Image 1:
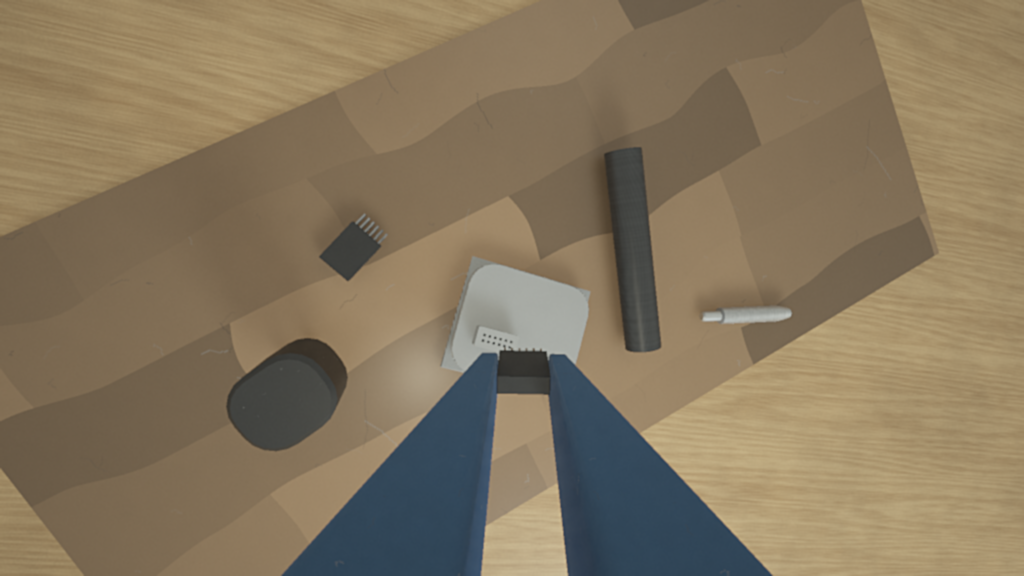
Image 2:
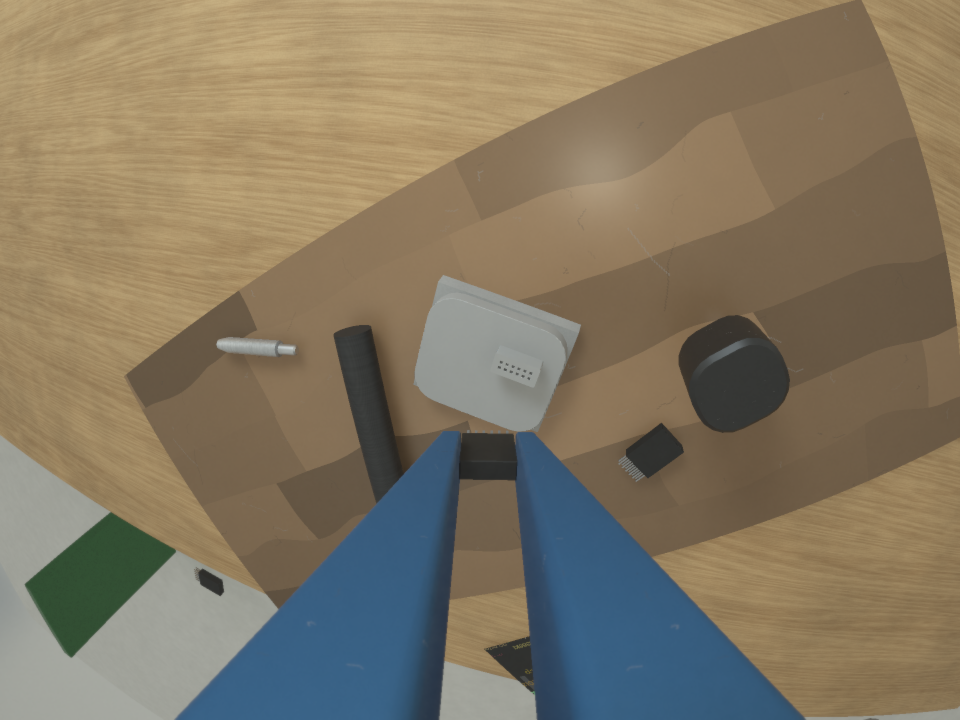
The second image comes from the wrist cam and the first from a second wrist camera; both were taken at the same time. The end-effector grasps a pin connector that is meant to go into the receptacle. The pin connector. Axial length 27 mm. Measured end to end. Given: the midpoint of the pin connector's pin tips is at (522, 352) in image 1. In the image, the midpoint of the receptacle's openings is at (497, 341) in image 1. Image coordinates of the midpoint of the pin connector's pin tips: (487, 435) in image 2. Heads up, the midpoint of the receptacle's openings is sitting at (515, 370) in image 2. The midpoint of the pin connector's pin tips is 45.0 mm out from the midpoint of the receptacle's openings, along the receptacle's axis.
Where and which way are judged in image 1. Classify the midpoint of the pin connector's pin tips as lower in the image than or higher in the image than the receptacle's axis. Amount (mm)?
Higher, 0.8 mm
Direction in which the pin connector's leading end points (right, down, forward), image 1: [0.02, -0.23, 0.97]
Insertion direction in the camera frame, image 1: [-0.23, 0.01, 0.97]
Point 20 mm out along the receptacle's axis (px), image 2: (504, 395)

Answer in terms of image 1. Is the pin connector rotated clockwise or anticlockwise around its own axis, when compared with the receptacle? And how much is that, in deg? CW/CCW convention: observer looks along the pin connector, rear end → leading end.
Anticlockwise, 16°

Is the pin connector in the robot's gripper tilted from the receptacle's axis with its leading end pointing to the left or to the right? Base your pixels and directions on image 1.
Right
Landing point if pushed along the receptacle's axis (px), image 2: (514, 372)
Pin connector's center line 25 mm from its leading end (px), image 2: (488, 467)
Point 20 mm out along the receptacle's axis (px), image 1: (507, 346)

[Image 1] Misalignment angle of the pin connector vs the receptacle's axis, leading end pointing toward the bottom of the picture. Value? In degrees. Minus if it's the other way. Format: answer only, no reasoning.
-14

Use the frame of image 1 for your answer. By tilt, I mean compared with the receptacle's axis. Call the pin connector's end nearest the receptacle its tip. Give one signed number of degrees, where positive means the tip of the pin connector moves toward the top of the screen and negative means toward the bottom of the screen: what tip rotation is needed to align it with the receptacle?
-14
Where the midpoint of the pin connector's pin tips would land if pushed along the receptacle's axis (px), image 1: (497, 339)
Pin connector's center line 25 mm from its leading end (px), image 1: (523, 382)
